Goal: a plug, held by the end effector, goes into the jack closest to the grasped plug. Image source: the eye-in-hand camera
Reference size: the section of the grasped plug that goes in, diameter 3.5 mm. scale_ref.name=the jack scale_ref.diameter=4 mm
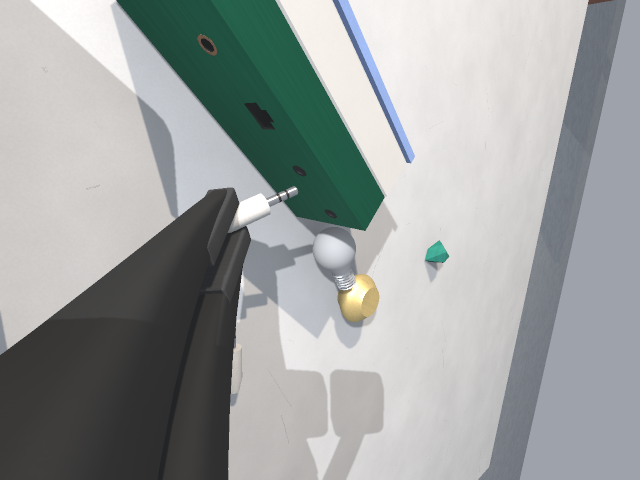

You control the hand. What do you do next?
Swing the plug's rear end 29° to the right, pivoting on its tip. Shift the plug 0.33 cm to the left and 0.44 cm away from the viewer. Then guide it straight in.
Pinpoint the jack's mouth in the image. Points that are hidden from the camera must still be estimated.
(299, 171)
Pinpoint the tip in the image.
(296, 189)
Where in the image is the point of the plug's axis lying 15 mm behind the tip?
(262, 205)
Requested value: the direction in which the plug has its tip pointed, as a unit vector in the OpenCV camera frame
[0.83, -0.43, 0.35]
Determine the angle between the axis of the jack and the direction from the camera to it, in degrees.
64
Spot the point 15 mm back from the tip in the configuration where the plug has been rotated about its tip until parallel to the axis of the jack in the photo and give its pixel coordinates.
(276, 220)
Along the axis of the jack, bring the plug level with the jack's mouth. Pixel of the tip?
(308, 171)
